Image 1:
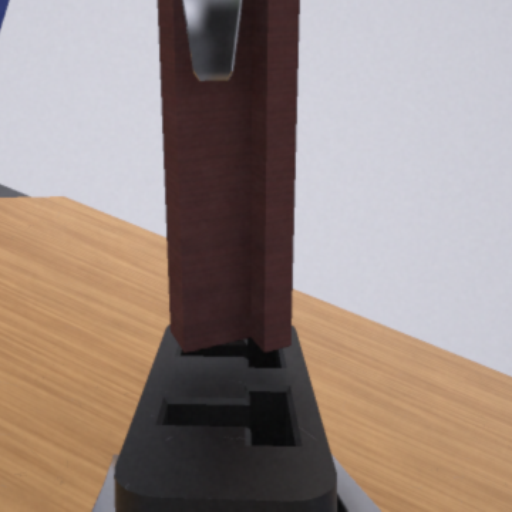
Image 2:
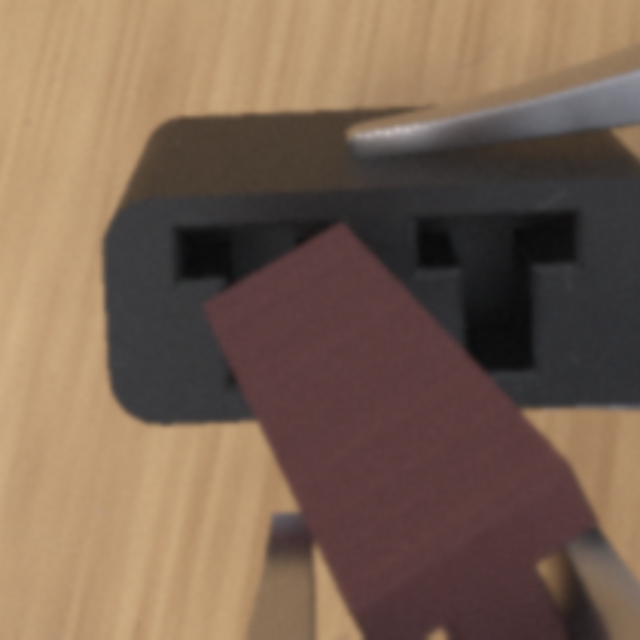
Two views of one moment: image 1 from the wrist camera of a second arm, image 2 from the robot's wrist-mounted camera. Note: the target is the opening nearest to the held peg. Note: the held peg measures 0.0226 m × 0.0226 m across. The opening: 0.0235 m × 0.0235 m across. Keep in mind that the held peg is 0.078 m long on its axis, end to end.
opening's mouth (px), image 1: (229, 347)
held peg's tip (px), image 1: (223, 333)
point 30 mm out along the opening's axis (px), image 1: (228, 224)
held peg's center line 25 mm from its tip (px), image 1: (222, 232)
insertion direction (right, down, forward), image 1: [0.01, 1.00, 0.08]
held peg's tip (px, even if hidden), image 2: (306, 328)
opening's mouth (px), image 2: (262, 307)
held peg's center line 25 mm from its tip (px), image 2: (353, 397)
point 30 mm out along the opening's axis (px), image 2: (256, 393)
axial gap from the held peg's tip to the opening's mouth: 6 mm
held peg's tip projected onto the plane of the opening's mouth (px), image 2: (306, 314)
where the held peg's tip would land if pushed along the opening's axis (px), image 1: (223, 357)

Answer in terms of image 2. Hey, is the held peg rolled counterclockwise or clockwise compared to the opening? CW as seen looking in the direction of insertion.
counterclockwise

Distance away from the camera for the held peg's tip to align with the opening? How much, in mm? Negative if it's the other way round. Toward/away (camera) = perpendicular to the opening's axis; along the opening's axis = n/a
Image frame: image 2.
-1

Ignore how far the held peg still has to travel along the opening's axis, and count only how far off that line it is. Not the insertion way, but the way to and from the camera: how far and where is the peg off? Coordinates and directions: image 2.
1 mm too far from the camera

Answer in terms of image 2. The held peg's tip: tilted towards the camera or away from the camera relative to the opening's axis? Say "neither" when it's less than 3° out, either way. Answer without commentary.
neither

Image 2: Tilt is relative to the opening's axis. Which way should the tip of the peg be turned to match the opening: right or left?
Right

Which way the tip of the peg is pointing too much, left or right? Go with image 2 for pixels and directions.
It points too much to the left.
